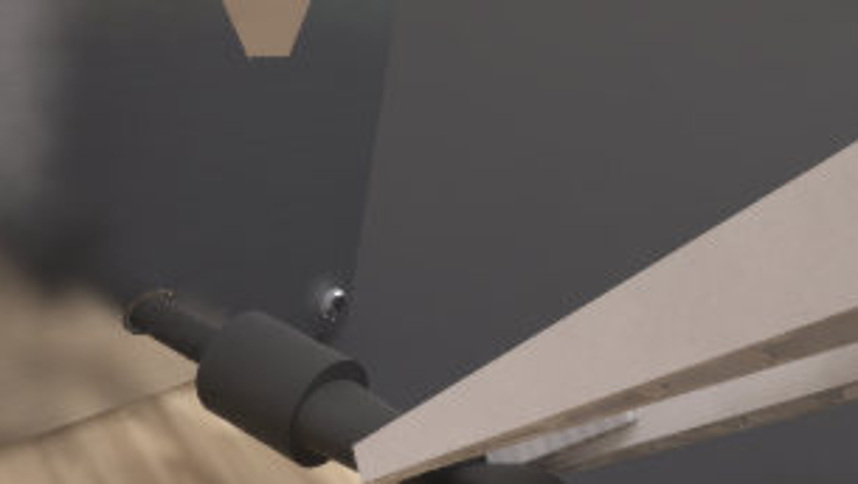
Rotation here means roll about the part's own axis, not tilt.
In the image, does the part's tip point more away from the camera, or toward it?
Away
